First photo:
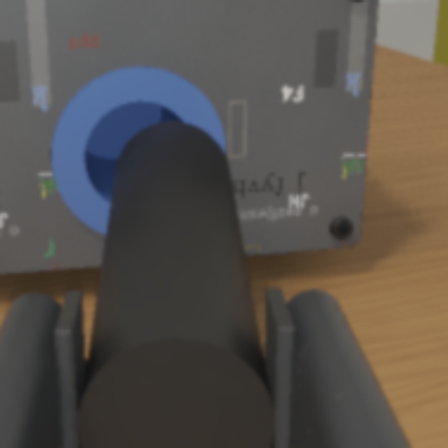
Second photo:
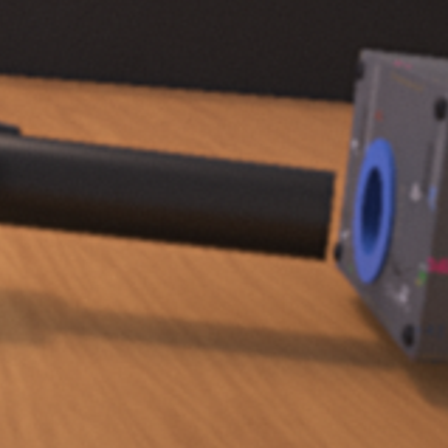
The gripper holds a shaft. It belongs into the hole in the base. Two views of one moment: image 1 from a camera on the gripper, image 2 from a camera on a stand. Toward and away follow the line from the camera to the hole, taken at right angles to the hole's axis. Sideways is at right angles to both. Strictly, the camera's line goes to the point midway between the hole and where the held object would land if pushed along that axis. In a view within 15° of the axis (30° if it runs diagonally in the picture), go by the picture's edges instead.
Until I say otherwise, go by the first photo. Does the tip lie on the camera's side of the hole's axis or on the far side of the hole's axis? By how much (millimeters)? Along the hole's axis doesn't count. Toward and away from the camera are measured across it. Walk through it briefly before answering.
The first photo: tip at (172, 178), hole at (140, 157)
The second photo: tip at (330, 216), hole at (371, 211)
Let g be the gap along the axis, d the offset away from the first photo's camera, and s the offset to the right in the first photo
s ≈ 3.7 mm
In the first photo it looks 7.1 mm out along the axis: 0.31 g + 0.95 d - 0.02 s = 7.1
In the second photo it looks 10.5 mm out along the axis: 0.97 g - 0.08 d - 0.23 s = 10.5
Solving: g = 12.0 mm, d = 3.6 mm
Final answer: 3.6 mm to the far side
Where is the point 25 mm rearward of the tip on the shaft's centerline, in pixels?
(173, 218)
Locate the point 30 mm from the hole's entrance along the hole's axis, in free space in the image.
(164, 200)
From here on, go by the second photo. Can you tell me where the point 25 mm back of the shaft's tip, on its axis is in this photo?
(236, 205)
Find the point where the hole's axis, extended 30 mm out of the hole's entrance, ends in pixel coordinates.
(261, 202)
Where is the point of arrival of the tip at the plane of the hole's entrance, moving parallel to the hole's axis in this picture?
(374, 220)
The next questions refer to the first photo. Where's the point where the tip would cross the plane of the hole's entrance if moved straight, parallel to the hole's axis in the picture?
(162, 162)
